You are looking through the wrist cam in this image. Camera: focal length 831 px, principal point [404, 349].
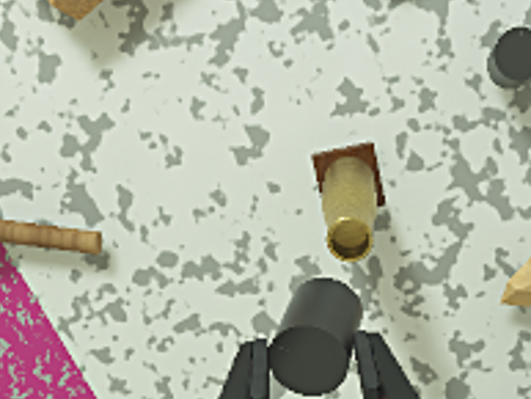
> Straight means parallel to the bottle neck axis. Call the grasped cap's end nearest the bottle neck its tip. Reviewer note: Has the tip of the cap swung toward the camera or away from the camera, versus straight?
The tip has swung 5° toward the camera.
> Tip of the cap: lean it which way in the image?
Left
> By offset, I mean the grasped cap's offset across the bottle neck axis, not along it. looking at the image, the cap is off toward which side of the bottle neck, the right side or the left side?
the left side
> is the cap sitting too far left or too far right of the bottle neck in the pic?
too far left
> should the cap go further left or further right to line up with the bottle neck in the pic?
further right
